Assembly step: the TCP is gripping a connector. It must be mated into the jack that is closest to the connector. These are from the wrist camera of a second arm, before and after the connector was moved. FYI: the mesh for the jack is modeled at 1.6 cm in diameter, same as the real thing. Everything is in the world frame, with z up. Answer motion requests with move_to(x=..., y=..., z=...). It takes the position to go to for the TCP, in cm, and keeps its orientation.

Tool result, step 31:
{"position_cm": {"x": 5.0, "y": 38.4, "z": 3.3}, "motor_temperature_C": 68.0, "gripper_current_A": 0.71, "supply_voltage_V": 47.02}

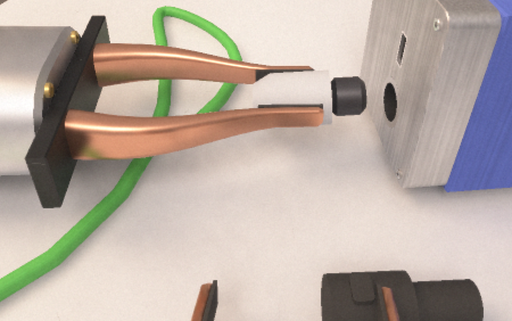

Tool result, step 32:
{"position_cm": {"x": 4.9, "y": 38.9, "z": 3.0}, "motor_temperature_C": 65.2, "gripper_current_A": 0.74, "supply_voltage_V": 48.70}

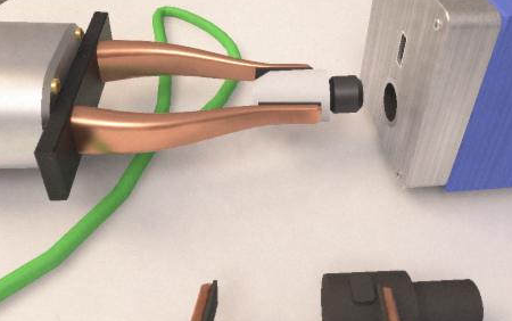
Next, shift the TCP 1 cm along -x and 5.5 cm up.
move_to(x=3.9, y=38.9, z=8.5)
